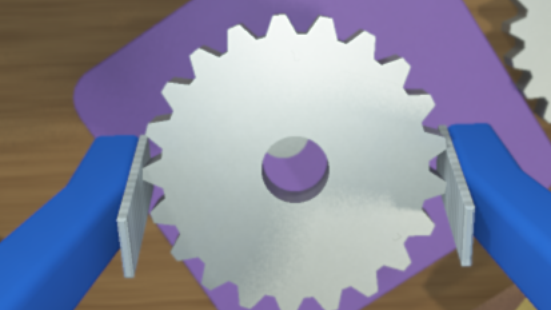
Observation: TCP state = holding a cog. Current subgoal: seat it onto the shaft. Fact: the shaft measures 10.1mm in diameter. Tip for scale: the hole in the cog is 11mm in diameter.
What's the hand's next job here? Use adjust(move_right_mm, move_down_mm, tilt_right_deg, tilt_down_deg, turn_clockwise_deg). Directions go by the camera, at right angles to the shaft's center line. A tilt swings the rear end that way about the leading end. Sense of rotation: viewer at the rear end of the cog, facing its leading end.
adjust(-2.2, -0.9, 0, 0, 0)
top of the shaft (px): (282, 132)
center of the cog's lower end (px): (294, 159)
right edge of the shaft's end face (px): (308, 132)
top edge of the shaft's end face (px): (282, 106)
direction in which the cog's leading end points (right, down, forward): [-0.02, -0.21, 0.98]
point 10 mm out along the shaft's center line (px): (282, 140)
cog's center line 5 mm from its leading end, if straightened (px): (295, 164)
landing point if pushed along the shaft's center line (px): (294, 136)
